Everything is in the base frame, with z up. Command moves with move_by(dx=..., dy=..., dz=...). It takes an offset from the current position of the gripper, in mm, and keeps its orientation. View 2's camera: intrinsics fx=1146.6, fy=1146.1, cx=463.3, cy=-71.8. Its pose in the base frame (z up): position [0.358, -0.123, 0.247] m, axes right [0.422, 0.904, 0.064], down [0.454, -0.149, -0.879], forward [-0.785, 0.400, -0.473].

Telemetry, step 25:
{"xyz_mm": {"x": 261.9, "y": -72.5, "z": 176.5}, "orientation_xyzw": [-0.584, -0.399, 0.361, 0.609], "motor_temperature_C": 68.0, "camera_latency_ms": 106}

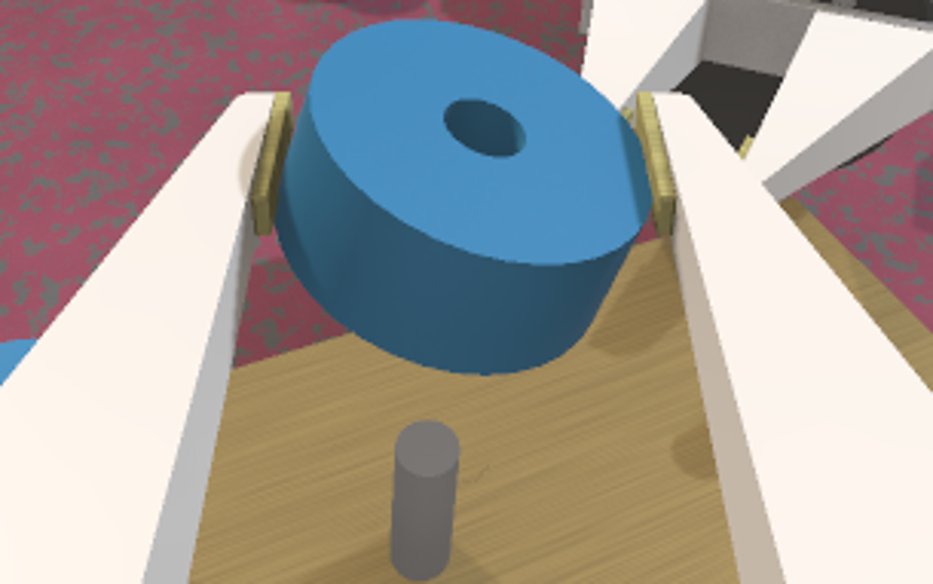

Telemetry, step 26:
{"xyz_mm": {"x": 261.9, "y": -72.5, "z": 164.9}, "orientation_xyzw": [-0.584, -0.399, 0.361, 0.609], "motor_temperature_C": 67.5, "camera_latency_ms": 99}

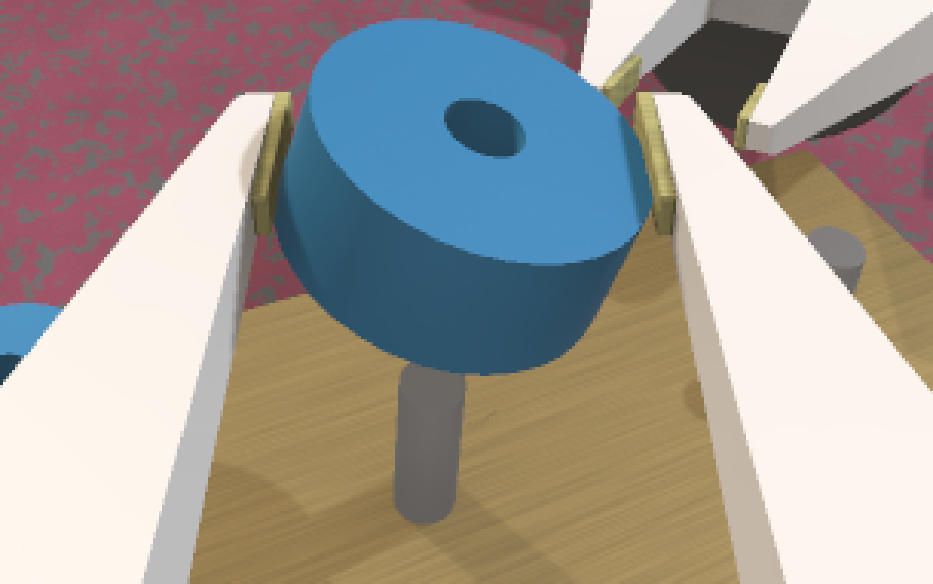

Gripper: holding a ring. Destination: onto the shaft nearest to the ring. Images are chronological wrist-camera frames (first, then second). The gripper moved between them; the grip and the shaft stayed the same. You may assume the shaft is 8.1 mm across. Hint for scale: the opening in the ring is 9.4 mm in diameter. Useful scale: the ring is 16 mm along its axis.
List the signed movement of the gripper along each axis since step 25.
{"x": 0.0, "y": 0.0, "z": -11.6}
